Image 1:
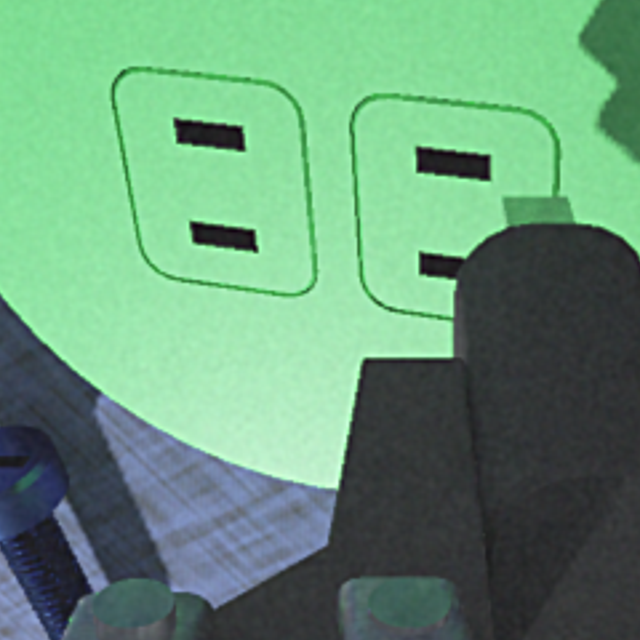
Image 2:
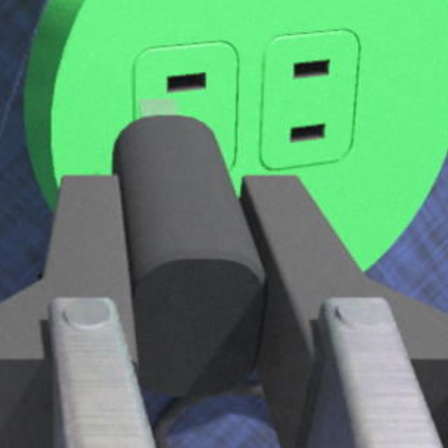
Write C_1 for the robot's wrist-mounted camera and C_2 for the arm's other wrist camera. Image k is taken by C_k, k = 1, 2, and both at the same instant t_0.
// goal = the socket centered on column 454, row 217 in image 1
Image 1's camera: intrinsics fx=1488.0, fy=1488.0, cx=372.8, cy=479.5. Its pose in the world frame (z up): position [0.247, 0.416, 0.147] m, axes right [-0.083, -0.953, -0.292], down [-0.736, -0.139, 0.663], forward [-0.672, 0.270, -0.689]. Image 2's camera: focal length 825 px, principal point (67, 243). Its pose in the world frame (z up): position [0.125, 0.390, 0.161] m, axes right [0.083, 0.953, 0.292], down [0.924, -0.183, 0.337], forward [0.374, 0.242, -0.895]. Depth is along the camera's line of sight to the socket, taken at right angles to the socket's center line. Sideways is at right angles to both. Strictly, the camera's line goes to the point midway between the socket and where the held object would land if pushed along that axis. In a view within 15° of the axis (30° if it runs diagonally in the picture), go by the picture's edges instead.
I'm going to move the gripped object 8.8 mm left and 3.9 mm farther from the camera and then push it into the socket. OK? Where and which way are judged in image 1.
Not yet. Tilt the gripped object's back end 13° left and 16° farther from the camera, pivoting on its tip. Then make that move, and slide it straight in.
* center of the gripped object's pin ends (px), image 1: (530, 262)
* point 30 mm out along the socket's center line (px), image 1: (369, 398)
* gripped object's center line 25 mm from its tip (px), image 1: (556, 385)
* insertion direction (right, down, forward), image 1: [0.29, -0.66, 0.69]
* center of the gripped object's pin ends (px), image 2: (154, 135)
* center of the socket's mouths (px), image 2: (186, 116)
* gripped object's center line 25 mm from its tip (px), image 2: (168, 204)
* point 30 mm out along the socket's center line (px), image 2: (266, 154)
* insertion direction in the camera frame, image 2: [-0.29, -0.34, 0.90]
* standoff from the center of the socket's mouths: 7.4 mm
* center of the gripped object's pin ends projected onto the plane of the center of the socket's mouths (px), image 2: (138, 126)
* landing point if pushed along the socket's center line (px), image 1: (546, 221)

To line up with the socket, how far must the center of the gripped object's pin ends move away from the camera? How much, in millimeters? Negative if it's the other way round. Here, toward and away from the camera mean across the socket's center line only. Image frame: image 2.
7.8

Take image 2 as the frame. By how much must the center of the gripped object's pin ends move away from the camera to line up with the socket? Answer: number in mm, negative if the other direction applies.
7.8
